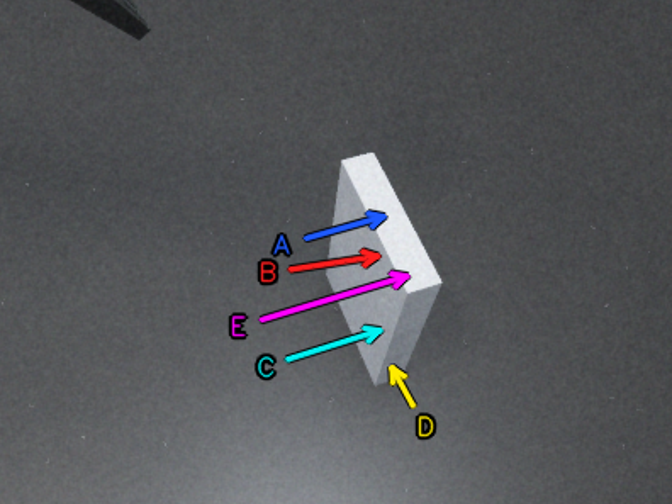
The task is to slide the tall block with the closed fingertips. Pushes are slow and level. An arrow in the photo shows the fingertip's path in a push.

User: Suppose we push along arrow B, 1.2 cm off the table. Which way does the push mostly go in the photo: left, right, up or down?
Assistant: right

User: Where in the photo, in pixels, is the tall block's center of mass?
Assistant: (374, 277)

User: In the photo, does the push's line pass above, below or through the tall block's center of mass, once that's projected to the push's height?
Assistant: Above it

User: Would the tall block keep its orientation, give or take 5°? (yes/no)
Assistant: no
